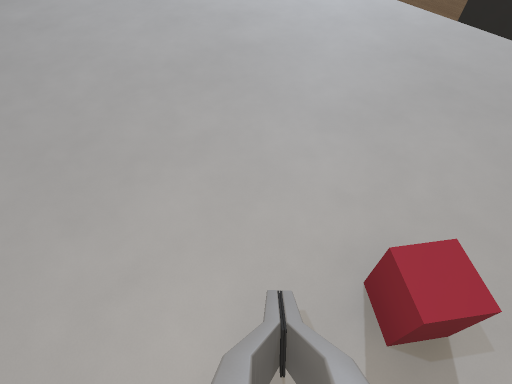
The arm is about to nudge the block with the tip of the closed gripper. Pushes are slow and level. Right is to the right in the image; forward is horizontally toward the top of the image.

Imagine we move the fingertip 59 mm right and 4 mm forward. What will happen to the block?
It slides along with almost no turn.

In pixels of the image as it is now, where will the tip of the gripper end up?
(391, 301)

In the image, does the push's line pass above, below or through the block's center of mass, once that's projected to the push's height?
Through it
